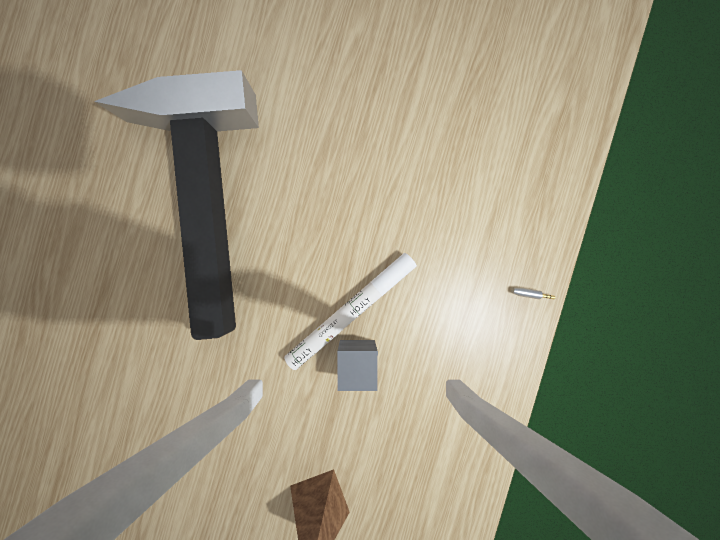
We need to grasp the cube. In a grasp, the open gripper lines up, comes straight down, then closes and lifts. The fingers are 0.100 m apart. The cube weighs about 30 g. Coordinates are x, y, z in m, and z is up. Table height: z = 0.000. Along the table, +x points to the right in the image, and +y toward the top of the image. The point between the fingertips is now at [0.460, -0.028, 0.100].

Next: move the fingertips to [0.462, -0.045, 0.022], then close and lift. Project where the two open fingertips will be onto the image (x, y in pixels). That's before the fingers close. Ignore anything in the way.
[296, 366] and [416, 366]

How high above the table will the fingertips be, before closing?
0.022 m

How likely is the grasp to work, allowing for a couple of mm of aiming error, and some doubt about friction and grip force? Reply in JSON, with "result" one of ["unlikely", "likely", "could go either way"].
{"result": "likely"}

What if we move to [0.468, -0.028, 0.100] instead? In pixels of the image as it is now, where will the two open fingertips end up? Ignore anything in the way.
[276, 389] and [459, 388]

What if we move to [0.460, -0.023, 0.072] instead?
[277, 361] and [431, 361]

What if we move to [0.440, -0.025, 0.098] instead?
[227, 382] and [408, 382]

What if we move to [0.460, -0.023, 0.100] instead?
[262, 380] and [445, 380]
